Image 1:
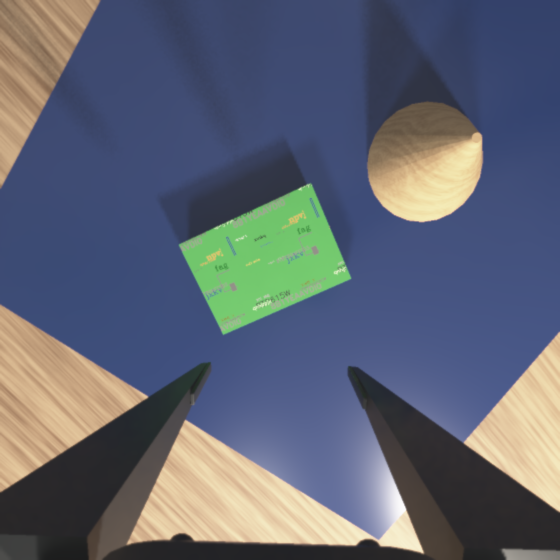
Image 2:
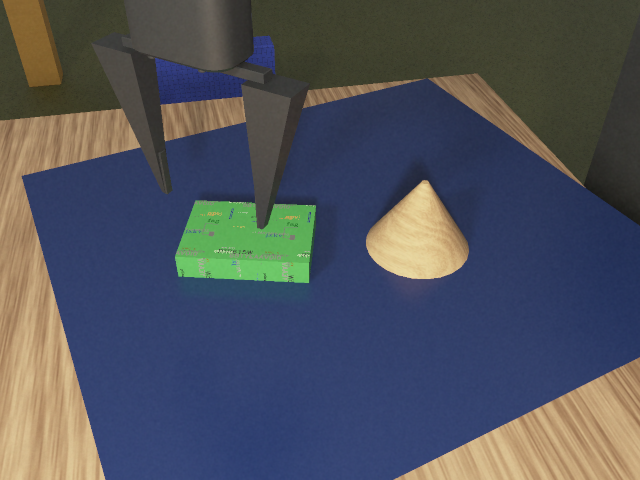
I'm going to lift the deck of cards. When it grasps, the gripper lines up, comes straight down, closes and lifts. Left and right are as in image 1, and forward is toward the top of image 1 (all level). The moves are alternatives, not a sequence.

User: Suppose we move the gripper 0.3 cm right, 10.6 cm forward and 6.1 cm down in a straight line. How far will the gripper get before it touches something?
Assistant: All the way

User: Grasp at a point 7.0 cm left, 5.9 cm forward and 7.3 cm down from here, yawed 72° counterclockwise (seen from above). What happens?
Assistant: It slips out as the fingers close.
